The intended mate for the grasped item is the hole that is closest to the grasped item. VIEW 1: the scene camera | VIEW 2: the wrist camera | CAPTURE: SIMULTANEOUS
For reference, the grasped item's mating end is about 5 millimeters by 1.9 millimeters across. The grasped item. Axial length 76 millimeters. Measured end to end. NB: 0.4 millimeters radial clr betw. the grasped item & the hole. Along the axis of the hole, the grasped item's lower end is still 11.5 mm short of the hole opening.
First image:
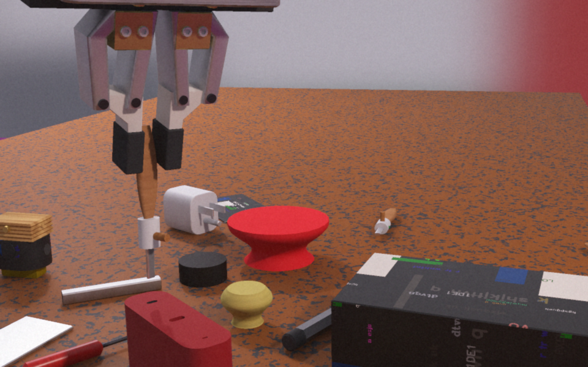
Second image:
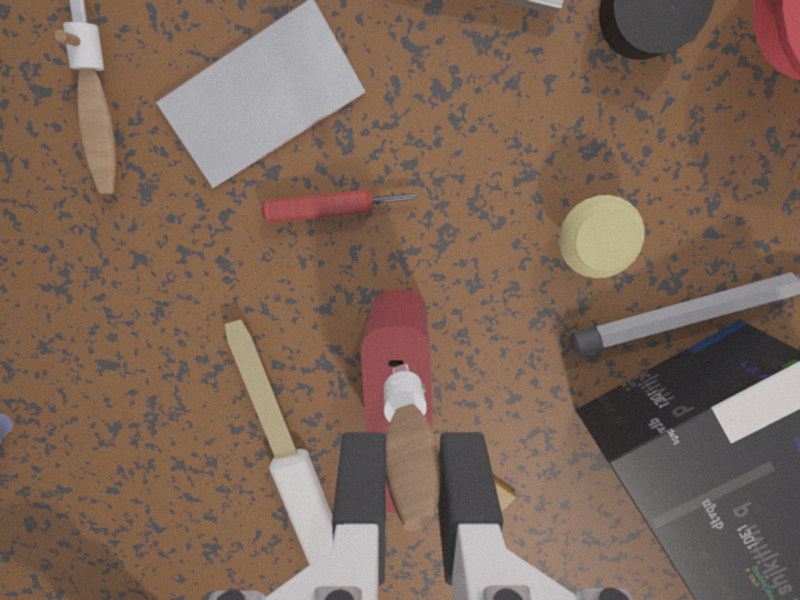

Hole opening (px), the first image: (152, 301)
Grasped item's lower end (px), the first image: (150, 277)
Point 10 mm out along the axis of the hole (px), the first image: (150, 283)
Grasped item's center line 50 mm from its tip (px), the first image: (147, 179)
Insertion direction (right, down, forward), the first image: [0.02, 0.97, 0.24]
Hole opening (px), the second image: (396, 363)
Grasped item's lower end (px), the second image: (400, 368)
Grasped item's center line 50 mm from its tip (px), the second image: (410, 446)
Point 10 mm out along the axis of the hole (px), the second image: (395, 376)
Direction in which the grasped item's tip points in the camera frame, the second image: [-0.05, -0.20, 0.98]
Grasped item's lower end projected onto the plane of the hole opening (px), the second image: (401, 354)
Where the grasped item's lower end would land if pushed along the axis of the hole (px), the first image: (152, 299)
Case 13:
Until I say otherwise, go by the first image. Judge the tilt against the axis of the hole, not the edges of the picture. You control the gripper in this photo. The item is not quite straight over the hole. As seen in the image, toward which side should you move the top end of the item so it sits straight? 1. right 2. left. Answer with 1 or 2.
2
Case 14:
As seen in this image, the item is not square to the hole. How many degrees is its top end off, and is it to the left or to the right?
2 degrees, to the right
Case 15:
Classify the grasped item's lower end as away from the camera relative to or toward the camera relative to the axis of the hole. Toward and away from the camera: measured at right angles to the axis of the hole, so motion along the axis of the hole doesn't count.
Away
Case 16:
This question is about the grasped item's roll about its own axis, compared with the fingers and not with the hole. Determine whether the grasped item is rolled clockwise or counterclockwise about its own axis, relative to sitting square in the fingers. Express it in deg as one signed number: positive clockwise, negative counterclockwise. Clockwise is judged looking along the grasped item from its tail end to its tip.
-19
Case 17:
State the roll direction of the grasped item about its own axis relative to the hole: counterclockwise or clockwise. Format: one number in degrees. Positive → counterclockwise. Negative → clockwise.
17
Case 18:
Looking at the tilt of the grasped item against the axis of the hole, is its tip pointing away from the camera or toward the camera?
Toward
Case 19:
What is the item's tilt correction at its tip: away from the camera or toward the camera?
The tip needs 5° away from the camera.
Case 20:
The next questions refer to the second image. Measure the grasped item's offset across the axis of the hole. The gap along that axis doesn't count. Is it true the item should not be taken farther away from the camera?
No
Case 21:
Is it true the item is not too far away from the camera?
Yes
